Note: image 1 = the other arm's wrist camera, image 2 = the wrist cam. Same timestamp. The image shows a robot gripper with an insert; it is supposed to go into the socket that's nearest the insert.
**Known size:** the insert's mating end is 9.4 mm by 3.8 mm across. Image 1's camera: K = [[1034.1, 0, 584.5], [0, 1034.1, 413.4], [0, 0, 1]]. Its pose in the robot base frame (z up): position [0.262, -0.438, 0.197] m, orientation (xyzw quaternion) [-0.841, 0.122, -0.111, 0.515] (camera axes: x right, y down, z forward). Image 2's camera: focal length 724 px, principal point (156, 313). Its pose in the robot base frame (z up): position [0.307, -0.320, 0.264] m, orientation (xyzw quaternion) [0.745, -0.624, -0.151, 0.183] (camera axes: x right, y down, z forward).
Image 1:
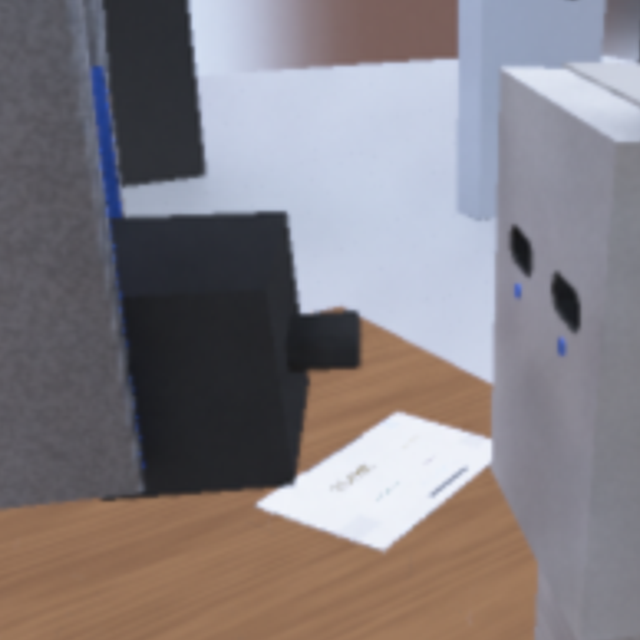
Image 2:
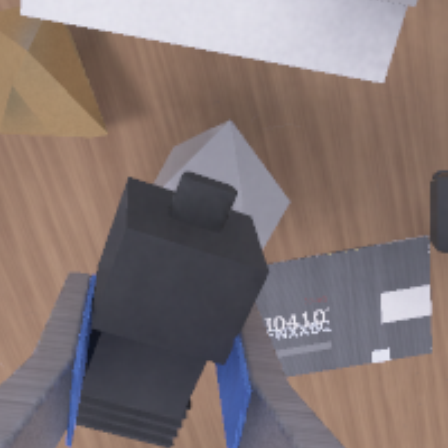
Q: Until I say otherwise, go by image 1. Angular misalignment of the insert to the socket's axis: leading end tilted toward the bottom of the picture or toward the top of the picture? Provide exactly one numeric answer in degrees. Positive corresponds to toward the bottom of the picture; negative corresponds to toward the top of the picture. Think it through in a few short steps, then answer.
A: Leading end at (359, 338)
20 mm back along its center line: (160, 350)
If it were straight, that would be at (155, 352)
The difference has a component of 1.5 px toward the top of the picture
At about 9.95 px/mm, that's 1.5 / 9.95 = 0.2 mm
Its rear end leans asin(0.2 / 20) = 1° that way, so its leading end points toward the bottom of the picture
Answer: 1

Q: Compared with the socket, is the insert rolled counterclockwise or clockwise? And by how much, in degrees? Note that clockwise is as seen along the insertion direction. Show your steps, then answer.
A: Across its leading end, its midline runs from (358, 323) to (361, 354)
Matched to the socket, that would run from (358, 322) to (361, 354)
So it's rolled about 2° clockwise
Answer: Clockwise, 2°

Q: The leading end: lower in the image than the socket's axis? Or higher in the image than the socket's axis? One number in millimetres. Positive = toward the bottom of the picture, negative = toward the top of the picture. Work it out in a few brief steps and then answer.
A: Leading end at (359, 338), socket at (565, 301)
Gap along the axis ≈ 21.8 mm
Pushed straight in, it lands at (557, 325)
Its miss has a component of 23.1 px toward the bottom of the picture
Scale that way ≈ 9.12 px/mm
Offset = 23.1 / 9.12 = 2.5 mm
Answer: 2.5

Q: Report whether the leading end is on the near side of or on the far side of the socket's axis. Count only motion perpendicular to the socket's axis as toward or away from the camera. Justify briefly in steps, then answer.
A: Image 1: leading end at (359, 338), socket at (565, 301)
Image 2: leading end at (210, 182), socket at (263, 42)
Let g be the gap along the axis, d the offset away from image 1's camera, and s the offset downward in image 1
s ≈ 2.5 mm
In image 1 it looks 21.9 mm out along the axis: 0.95 g + 0.3 d = 21.9
In image 2 it looks -3.0 mm across the axis (right is positive): -0.97 d + 0.22 s = -3.0
Solving: g = 21.9 mm, d = 3.7 mm
Answer: Far side

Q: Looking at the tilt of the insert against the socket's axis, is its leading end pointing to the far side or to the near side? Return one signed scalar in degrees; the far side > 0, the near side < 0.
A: -10

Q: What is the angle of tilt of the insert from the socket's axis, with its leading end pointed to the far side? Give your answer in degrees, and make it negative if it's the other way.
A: -10

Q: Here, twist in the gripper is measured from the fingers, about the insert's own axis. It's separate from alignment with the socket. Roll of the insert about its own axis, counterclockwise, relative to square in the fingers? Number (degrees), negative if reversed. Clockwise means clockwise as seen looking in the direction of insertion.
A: -2

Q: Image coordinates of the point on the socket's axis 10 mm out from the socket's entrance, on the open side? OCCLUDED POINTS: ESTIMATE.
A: (475, 307)

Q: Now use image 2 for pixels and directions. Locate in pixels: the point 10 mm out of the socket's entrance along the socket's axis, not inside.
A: (246, 114)

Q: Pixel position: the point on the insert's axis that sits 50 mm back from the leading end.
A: (114, 418)

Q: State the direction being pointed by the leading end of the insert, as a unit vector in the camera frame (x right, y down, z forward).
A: [0.33, -0.81, -0.48]

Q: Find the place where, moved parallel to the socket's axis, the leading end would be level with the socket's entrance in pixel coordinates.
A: (242, 36)

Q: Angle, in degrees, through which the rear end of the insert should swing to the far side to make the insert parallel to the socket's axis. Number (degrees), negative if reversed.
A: -2
